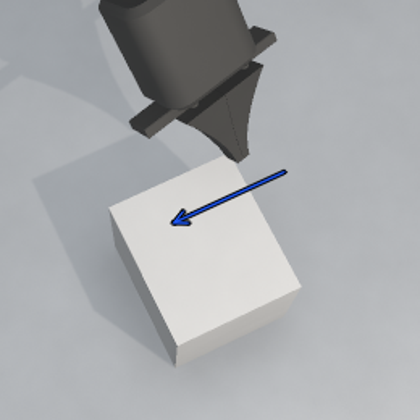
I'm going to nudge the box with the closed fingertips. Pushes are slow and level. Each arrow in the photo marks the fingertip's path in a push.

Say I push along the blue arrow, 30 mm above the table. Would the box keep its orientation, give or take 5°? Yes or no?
No
